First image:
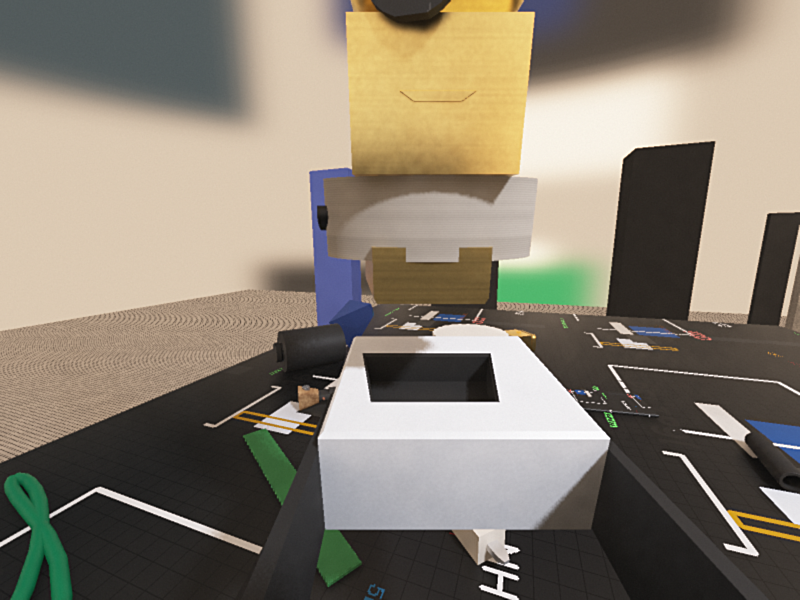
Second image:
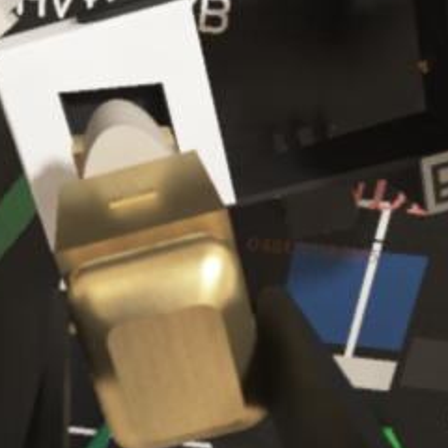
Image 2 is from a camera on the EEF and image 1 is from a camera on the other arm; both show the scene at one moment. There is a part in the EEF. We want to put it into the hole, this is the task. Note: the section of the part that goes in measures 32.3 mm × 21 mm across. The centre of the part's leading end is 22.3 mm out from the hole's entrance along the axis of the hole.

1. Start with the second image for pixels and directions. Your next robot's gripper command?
It's lined up and straight, so guide it straight in.
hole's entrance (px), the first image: (430, 374)
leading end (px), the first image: (427, 292)
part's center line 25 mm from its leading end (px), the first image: (429, 184)
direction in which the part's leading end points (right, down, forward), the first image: [0.00, 0.96, 0.29]
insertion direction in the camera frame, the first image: [0.00, 0.96, 0.29]
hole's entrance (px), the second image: (126, 147)
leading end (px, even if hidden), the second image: (135, 186)
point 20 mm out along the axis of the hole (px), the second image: (133, 177)
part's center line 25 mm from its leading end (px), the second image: (146, 238)
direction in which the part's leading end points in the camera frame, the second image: [-0.03, -0.30, 0.95]
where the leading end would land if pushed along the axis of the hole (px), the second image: (128, 152)
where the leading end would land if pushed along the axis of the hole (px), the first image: (425, 374)
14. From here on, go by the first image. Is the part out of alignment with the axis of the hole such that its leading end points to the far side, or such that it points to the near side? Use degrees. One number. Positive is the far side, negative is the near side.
0
